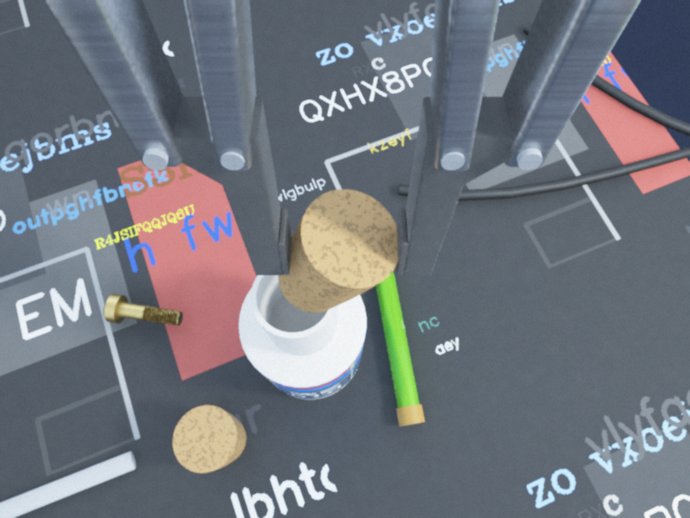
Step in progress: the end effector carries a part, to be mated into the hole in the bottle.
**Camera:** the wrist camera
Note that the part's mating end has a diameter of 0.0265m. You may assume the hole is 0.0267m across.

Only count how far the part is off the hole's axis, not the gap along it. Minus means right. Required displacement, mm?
8 mm
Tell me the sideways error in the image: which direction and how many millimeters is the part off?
Right, 8 mm
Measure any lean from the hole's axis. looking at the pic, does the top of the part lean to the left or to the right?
right
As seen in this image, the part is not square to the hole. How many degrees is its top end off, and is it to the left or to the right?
19.1 degrees, to the right
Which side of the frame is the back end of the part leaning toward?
Right
